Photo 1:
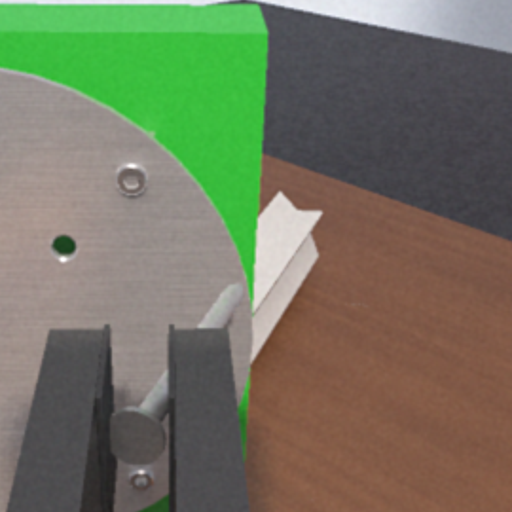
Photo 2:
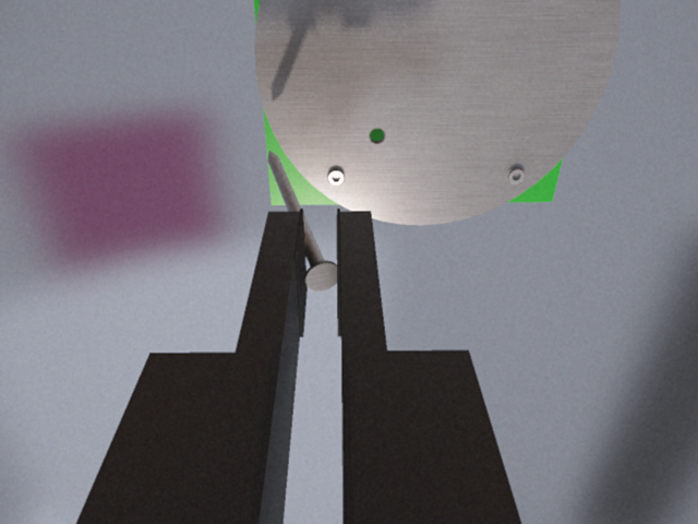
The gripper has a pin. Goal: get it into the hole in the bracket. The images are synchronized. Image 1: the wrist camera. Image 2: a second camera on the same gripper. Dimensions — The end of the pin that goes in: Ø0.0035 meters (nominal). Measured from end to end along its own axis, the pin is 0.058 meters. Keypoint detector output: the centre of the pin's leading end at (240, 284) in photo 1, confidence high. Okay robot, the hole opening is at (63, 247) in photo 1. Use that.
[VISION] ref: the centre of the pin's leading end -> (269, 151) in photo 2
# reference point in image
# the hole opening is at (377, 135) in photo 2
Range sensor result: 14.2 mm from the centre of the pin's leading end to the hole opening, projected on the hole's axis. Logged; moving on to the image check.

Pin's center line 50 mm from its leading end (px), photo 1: (154, 409)
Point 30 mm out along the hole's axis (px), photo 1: (42, 325)
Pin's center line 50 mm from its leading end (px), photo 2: (313, 254)
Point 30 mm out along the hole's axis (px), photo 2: (386, 173)
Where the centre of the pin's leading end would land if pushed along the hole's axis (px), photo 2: (274, 135)
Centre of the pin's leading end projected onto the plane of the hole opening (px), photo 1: (236, 250)
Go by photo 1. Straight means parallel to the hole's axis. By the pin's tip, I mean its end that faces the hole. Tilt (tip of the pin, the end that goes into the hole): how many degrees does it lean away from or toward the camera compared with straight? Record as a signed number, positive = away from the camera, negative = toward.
6°
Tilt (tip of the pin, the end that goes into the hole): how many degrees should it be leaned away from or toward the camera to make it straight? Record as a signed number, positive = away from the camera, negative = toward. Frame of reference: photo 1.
-6°
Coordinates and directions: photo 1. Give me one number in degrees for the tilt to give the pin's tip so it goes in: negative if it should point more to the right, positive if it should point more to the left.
+16°
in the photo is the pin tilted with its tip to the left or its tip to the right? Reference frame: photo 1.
right
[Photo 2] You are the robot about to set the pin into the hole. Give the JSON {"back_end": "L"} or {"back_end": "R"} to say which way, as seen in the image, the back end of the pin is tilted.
{"back_end": "R"}
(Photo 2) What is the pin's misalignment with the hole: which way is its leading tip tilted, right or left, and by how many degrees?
Left, 16 degrees
